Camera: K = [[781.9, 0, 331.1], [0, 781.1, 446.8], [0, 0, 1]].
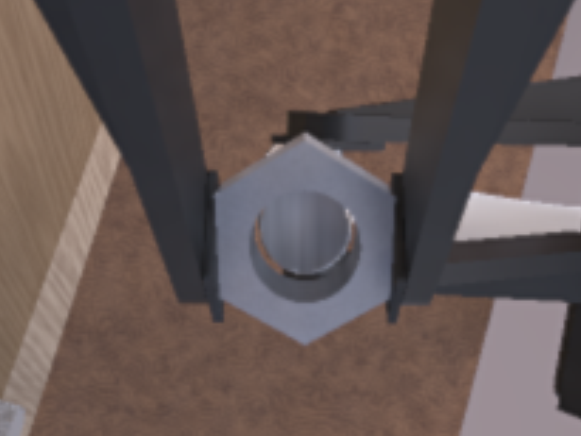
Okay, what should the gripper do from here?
It's lined up and straight, so slide it straight on.
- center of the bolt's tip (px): (304, 228)
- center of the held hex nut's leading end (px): (305, 230)
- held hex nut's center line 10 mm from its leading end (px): (305, 243)
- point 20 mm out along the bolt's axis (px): (304, 254)
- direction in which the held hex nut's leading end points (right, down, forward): [-0.03, -0.44, 0.90]
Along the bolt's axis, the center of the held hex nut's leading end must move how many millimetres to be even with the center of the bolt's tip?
Can't tell exactly when looking along the axis: probably 0 to 7 mm. A side view would settle it.
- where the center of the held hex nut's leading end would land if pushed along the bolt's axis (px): (305, 227)
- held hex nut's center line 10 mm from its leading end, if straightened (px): (305, 243)
